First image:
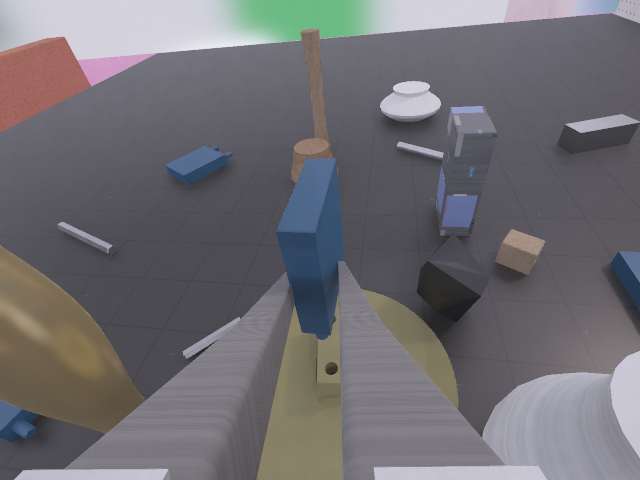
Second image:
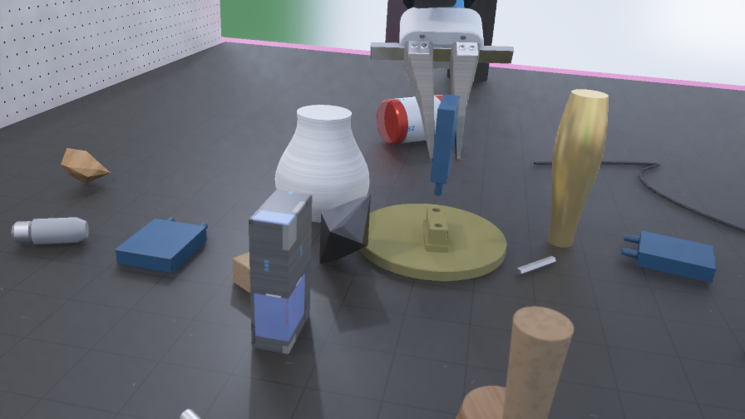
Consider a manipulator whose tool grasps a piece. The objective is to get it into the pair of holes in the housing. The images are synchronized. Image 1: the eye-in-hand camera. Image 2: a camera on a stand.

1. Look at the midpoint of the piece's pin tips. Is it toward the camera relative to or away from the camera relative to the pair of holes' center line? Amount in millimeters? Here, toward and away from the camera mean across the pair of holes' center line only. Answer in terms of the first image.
Away, 2.0 mm
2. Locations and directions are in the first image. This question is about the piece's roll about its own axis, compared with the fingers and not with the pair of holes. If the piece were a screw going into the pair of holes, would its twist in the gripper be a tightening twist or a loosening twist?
It would be a tightening twist of 9.7 degrees.
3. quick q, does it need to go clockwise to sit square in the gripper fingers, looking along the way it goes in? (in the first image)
no
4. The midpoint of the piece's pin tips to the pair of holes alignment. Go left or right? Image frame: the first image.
Left
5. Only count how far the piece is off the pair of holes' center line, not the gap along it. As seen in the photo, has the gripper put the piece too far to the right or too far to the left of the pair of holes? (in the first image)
It has put it too far to the right.
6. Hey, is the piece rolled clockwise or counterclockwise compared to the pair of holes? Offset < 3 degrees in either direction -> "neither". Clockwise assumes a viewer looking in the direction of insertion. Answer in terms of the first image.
Clockwise
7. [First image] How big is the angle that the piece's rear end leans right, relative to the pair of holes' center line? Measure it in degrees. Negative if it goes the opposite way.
0.0
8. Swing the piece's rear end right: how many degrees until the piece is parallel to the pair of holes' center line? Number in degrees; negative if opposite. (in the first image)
0.0
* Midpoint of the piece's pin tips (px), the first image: (327, 308)
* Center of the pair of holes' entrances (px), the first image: (330, 342)
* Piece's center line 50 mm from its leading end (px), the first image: (315, 225)
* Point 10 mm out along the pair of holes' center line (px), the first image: (329, 331)
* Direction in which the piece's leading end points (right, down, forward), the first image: [0.11, 0.74, 0.66]
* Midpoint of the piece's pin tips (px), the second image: (439, 187)
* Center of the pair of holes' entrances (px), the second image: (437, 217)
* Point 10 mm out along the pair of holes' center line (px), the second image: (438, 205)
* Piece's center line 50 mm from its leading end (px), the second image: (446, 123)
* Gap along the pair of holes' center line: 25.8 mm
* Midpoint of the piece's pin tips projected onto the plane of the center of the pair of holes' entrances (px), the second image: (436, 218)
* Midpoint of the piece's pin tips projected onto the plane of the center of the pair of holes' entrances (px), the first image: (332, 338)
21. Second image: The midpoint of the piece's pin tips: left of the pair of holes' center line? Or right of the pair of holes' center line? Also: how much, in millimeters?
Left, 0.6 mm
